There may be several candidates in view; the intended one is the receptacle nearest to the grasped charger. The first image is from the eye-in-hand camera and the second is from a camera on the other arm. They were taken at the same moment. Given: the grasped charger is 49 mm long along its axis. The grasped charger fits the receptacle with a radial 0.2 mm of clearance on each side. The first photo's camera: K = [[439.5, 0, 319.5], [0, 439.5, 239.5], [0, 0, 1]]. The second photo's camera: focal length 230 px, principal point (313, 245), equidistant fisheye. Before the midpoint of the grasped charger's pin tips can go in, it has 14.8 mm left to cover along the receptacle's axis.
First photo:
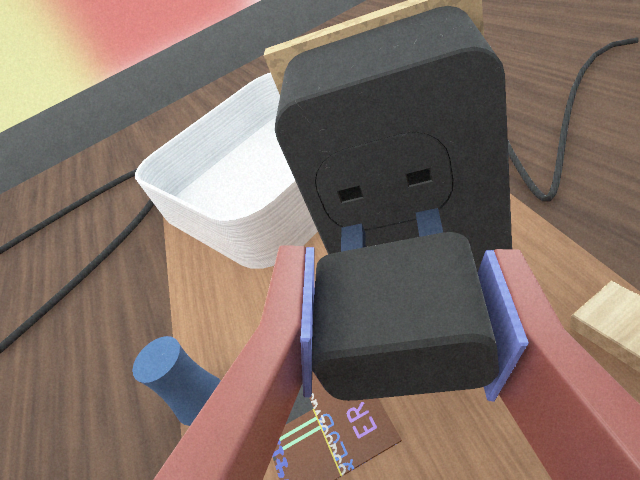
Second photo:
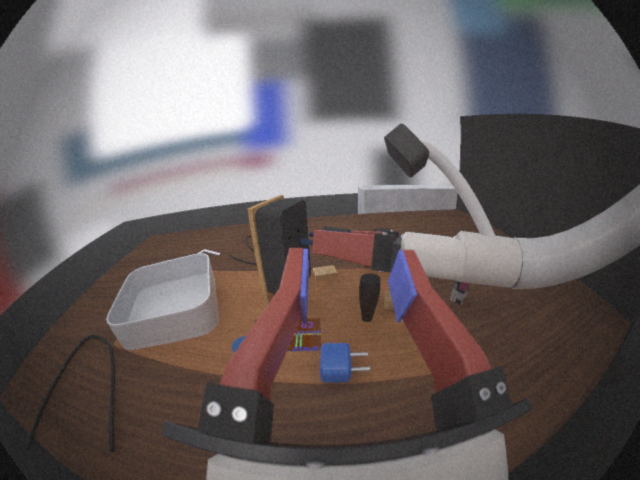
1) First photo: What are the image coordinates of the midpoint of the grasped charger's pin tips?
(389, 221)

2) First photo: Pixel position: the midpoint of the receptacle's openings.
(384, 186)

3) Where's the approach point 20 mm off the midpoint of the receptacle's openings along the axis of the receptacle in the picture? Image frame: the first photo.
(390, 228)

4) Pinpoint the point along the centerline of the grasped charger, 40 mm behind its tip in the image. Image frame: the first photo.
(400, 340)

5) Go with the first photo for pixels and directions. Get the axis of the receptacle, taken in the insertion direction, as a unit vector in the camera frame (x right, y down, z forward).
[0.02, -0.69, 0.73]

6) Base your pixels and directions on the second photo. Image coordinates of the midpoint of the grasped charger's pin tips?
(305, 237)

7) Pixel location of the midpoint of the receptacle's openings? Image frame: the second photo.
(294, 234)

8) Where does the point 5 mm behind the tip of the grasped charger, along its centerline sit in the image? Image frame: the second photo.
(309, 237)

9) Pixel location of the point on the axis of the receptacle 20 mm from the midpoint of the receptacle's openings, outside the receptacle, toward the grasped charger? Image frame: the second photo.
(309, 236)

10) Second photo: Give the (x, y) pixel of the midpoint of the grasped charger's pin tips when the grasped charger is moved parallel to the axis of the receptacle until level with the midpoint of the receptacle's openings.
(294, 236)

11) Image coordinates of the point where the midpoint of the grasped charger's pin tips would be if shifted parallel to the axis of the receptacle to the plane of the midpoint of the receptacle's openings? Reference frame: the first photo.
(385, 191)

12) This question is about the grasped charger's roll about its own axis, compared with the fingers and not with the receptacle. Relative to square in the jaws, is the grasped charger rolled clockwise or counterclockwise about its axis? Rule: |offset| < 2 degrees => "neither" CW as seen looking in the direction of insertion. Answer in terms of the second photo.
counterclockwise

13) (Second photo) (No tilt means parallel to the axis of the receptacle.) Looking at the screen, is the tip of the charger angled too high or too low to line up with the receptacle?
Too high
